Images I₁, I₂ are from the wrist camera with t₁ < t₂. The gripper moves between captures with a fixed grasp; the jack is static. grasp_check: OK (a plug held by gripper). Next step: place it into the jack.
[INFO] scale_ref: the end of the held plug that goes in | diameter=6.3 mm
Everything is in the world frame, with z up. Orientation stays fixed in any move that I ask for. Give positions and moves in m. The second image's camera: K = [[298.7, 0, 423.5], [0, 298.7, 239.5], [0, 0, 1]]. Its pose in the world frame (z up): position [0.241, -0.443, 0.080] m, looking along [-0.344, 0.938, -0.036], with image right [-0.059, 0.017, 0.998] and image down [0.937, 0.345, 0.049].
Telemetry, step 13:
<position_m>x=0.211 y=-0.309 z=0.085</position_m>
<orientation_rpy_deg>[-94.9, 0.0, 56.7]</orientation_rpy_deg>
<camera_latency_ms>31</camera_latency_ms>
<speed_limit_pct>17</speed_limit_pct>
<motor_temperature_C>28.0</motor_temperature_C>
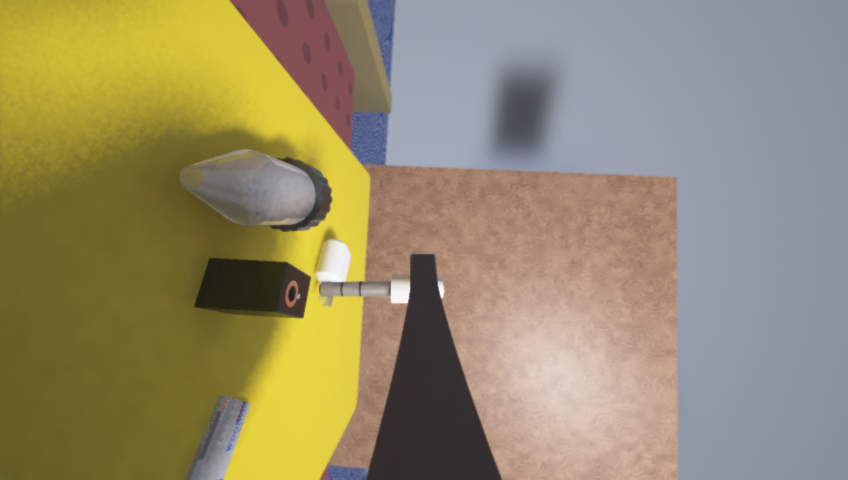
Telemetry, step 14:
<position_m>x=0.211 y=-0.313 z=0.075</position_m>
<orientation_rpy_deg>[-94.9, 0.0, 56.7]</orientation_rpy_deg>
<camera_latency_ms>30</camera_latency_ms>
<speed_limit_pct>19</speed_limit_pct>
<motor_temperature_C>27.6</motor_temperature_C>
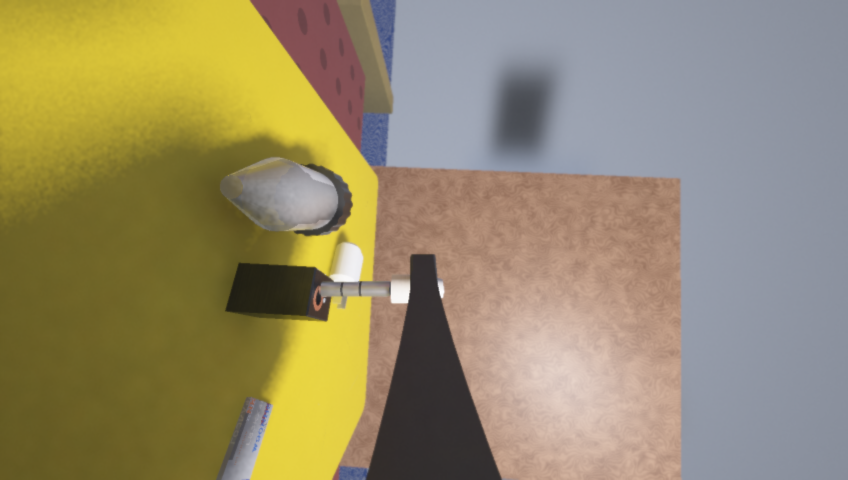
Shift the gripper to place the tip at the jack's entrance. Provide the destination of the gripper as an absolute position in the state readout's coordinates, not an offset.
x=0.215 y=-0.312 z=0.075
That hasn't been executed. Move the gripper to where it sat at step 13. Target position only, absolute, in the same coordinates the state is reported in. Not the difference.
x=0.211 y=-0.309 z=0.085
